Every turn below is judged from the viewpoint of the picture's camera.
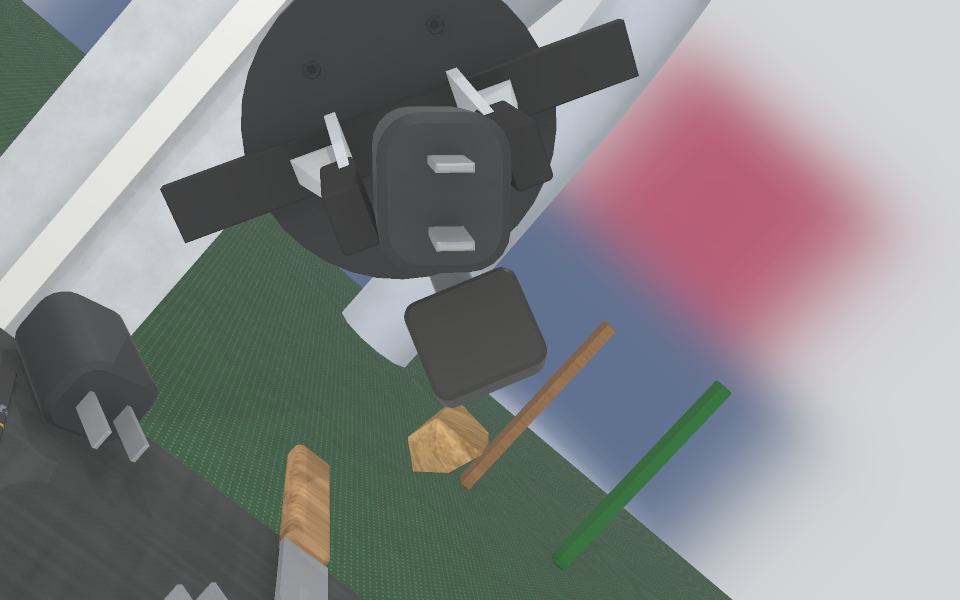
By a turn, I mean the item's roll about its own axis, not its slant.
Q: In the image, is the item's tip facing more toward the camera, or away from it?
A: Toward
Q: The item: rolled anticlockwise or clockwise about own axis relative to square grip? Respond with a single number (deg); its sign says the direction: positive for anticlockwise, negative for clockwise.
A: -20
